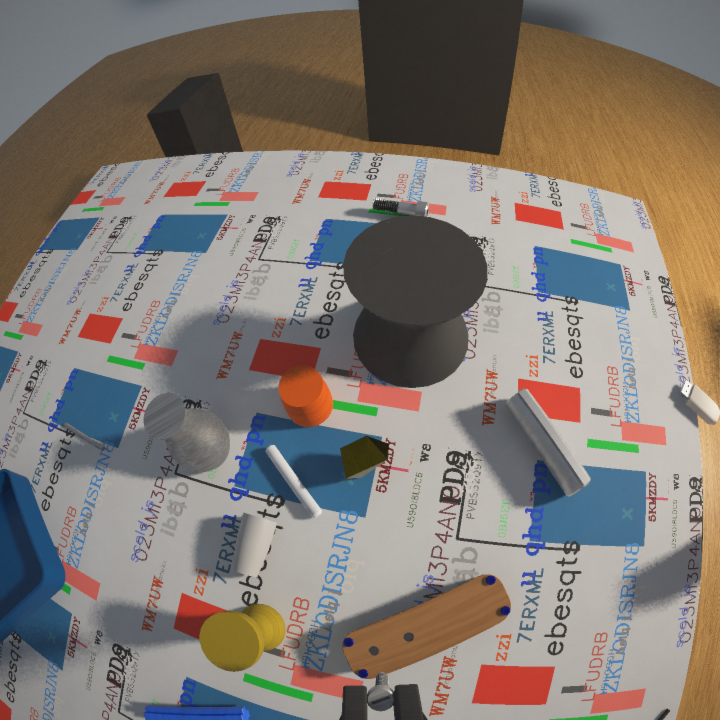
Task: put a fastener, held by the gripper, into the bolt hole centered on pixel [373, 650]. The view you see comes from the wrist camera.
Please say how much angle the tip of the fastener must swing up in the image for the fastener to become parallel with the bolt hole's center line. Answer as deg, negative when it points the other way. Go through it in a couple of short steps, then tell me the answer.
Tip at x=382, y=677
20 mm back along its center line: x=381, y=693
If it were straight, that would be at x=381, y=692
The difference has a component of 0.5 px down in the image
At about 2.41 px/mm, that's 0.5 / 2.41 = 0.2 mm
Its back end leans asin(0.2 / 20) = 1° that way, so its tip points up in the image
Answer: -1
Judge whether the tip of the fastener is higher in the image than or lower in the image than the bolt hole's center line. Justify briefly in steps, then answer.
Tip at x=382, y=677, bolt hole at x=373, y=650
Gap along the axis ≈ 70.4 mm
Pushed straight in, it lands at x=384, y=643
Its miss has a component of 7.5 px up in the image
Scale that way ≈ 1.6 px/mm
Offset = 7.5 / 1.6 = 4.7 mm
Answer: Higher
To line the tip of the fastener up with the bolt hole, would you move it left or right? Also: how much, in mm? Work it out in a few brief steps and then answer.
Tip at x=382, y=677, bolt hole at x=373, y=650
Gap along the axis ≈ 70.4 mm
Pushed straight in, it lands at x=384, y=643
Its miss has a component of 10.9 px right
Scale that way ≈ 1.79 px/mm
Offset = 10.9 / 1.79 = 6.1 mm
Answer: Left, 6.1 mm
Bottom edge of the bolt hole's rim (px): x=373, y=655
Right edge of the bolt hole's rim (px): x=379, y=650
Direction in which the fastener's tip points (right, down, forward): [0.07, 0.46, 0.88]
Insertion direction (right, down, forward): [0.07, 0.47, 0.88]
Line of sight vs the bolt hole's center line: 14°
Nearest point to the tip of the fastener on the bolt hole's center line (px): x=366, y=687
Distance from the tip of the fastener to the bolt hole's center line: 7.7 mm
